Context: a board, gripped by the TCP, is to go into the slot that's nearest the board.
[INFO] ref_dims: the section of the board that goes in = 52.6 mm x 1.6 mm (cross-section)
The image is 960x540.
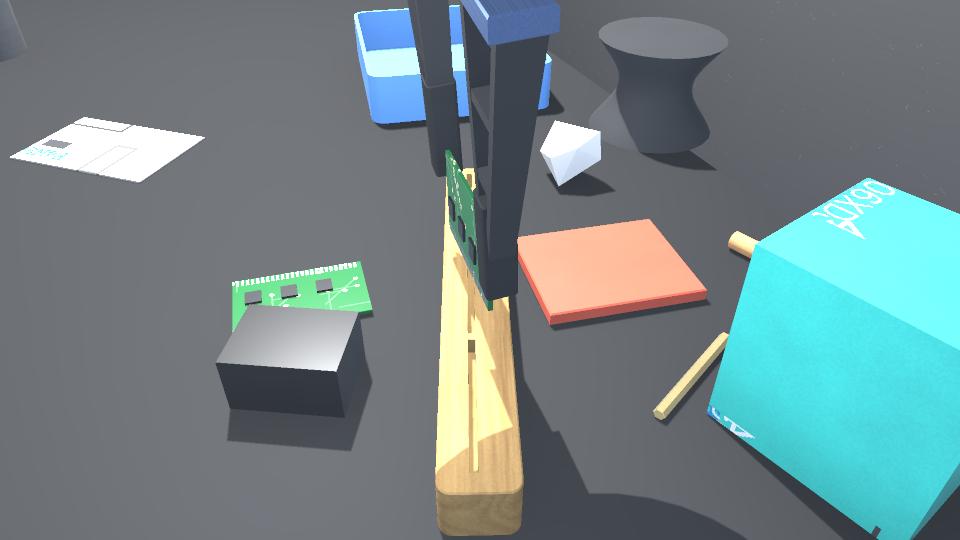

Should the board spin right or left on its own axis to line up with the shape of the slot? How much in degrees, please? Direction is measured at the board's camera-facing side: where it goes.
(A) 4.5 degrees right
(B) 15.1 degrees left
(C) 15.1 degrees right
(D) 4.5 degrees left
B
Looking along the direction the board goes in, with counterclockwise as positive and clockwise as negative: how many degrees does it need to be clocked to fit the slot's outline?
-15.1°
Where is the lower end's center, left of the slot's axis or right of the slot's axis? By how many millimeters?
Left, 0.4 mm
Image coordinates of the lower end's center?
(469, 265)
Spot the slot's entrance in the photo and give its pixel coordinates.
(470, 284)
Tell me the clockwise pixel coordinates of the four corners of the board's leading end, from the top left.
(449, 228), (453, 227), (492, 309), (487, 310)
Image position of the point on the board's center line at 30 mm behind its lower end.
(467, 194)
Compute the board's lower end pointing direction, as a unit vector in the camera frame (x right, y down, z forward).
[0.02, 0.80, 0.61]
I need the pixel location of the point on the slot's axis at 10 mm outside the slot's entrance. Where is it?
(470, 262)
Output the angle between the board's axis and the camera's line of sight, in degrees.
53.1 degrees
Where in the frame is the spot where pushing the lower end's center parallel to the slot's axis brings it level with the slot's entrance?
(469, 284)
